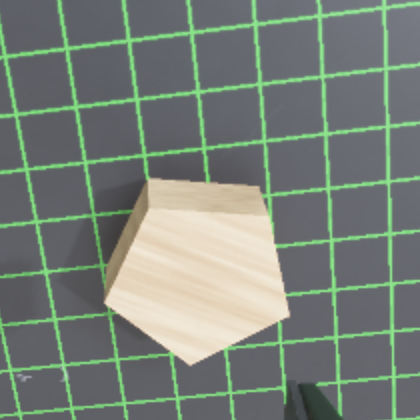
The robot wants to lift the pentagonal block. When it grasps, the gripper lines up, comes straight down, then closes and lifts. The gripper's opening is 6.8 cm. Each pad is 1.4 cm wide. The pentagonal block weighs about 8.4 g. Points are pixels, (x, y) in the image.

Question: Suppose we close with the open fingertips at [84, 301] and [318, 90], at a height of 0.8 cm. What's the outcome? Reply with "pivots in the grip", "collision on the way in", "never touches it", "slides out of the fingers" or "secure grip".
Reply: secure grip
